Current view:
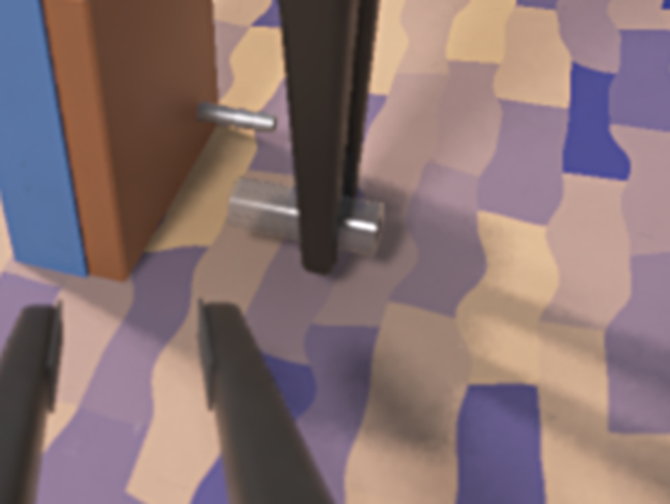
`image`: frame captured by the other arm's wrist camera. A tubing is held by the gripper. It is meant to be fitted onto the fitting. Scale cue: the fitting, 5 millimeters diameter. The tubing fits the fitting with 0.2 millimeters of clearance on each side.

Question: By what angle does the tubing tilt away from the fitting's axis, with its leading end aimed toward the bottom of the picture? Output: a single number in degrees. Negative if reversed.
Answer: 0
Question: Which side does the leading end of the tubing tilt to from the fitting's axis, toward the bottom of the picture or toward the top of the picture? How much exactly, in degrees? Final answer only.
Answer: 0 deg
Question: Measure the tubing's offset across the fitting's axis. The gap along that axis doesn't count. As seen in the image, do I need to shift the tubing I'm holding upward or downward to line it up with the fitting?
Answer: upward
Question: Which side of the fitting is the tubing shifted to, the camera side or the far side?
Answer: The camera side, 22 mm.
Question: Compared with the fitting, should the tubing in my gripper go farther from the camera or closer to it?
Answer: It should go farther from the camera.
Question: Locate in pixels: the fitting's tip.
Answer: [274, 124]
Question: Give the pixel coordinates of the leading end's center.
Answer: [234, 201]
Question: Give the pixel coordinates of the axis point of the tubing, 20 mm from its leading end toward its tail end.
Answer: [328, 220]
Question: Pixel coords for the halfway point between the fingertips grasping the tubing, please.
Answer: [329, 242]
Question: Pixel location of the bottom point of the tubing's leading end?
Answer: [230, 226]
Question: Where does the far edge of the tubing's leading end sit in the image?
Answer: [241, 202]
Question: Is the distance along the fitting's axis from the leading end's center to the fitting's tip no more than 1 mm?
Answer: Yes
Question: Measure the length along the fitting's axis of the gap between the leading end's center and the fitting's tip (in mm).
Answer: 0
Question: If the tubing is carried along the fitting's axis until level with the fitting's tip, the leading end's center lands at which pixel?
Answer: [234, 201]
